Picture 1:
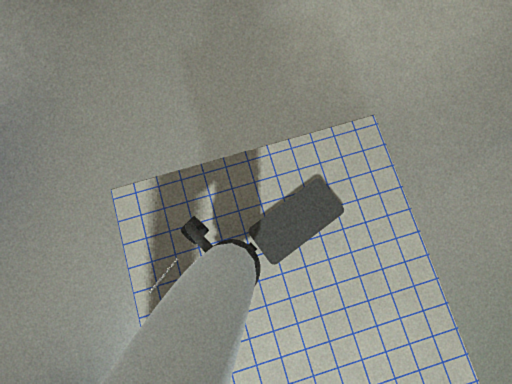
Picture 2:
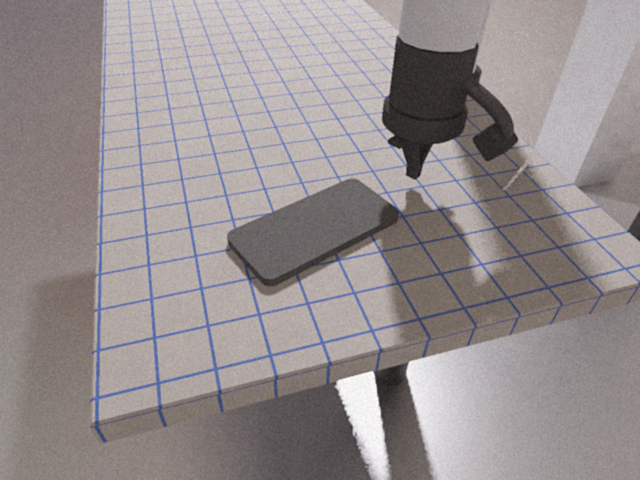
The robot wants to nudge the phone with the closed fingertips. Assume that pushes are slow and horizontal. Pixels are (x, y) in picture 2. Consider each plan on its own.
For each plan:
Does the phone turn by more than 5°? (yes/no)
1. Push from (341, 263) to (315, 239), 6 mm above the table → yes
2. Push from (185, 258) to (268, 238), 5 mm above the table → no
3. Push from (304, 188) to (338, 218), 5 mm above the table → yes
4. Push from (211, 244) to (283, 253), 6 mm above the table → yes
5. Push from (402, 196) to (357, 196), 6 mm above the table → yes
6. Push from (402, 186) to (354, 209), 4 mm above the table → no
